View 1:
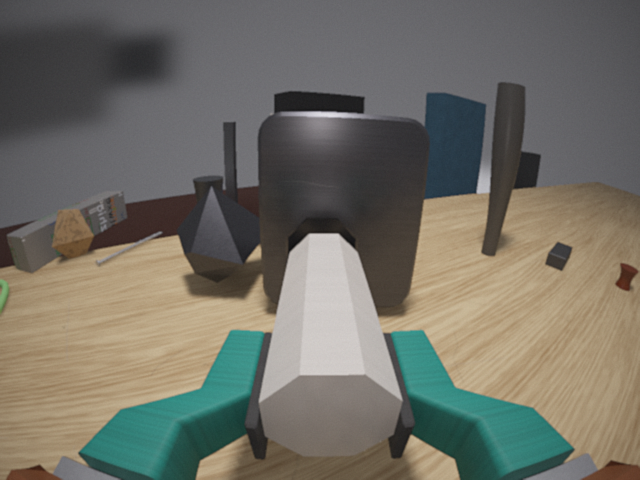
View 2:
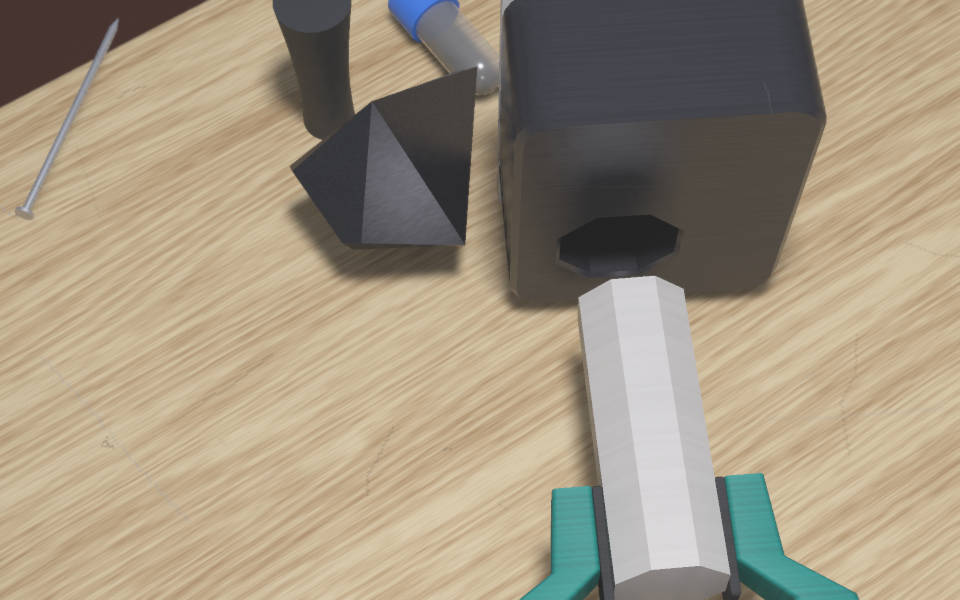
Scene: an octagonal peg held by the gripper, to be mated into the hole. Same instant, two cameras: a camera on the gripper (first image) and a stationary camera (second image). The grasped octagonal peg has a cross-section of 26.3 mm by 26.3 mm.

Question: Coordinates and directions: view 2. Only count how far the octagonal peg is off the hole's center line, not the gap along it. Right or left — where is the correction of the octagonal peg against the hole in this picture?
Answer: Left

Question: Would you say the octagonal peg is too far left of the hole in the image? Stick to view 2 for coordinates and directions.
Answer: No

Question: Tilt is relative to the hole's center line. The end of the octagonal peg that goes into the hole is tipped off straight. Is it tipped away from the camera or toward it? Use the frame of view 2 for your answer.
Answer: away

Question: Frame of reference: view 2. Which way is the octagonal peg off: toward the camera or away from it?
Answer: Toward the camera, 1.9 mm.

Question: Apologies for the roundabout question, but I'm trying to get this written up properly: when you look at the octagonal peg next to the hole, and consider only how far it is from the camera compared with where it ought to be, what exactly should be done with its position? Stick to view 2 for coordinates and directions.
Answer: Move it farther from the camera

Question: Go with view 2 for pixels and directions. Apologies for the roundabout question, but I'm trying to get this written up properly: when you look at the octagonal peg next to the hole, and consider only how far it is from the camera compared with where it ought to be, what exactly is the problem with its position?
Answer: It's too close to the camera
